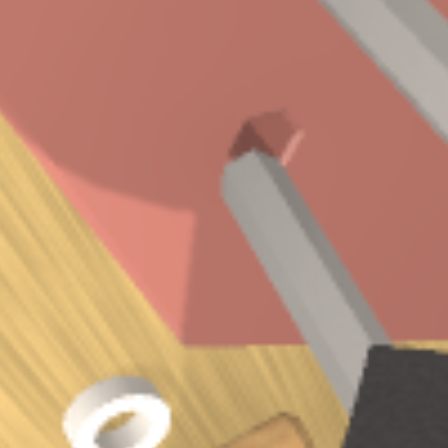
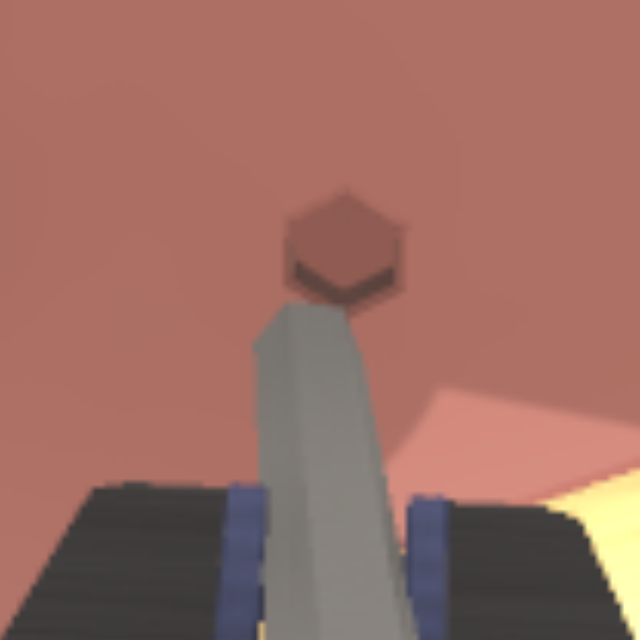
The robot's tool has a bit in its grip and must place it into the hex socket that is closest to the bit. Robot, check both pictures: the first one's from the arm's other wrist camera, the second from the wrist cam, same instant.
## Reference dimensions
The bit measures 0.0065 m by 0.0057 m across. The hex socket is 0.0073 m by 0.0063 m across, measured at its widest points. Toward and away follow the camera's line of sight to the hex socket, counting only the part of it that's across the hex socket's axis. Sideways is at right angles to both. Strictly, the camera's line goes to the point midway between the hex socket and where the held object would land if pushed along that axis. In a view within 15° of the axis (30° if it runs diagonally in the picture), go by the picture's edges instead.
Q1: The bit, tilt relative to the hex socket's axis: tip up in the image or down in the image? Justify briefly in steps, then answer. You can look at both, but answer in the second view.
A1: Tip at [308, 348]
30 mm back along its center line: [328, 515]
If it were straight, that would be at [295, 473]
The difference has a component of 43.2 px down in the image
At about 20.21 px/mm, that's 43.2 / 20.21 = 2.1 mm
Its tail end leans asin(2.1 / 30) = 4° that way, so its tip points up in the image
So: up
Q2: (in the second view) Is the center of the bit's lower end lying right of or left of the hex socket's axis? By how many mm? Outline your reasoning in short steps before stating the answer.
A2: Tip at [308, 348], hex socket at [345, 253]
Gap along the axis ≈ 5.7 mm
Pushed straight in, it lands at [310, 329]
Its miss has a component of 37.2 px left
Scale that way ≈ 16.38 px/mm
Offset = 37.2 / 16.38 = 2.3 mm
So: left, 2.3 mm
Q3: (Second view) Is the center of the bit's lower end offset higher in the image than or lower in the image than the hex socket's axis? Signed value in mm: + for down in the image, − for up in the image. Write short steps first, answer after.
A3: Tip at [308, 348], hex socket at [345, 253]
Gap along the axis ≈ 5.7 mm
Pushed straight in, it lands at [310, 329]
Its miss has a component of 76.0 px down in the image
Scale that way ≈ 16.13 px/mm
Offset = 76.0 / 16.13 = 4.7 mm
So: 4.7
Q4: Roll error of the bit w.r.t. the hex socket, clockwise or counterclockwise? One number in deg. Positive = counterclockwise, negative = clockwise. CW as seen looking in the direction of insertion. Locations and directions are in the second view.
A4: 23
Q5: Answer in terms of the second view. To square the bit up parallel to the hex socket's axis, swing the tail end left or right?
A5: left
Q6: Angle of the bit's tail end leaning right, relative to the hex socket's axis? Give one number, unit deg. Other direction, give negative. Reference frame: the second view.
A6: 3
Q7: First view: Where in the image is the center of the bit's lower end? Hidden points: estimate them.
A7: [248, 173]
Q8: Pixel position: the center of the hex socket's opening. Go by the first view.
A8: [266, 143]
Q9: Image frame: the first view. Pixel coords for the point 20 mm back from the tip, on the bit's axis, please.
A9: [334, 318]
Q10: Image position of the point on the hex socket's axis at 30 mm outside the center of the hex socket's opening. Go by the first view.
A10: [416, 335]
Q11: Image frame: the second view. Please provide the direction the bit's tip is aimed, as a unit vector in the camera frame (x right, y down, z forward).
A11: [-0.11, -0.39, 0.92]
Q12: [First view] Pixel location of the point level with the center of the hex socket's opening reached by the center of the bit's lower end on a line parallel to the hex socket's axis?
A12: [221, 139]
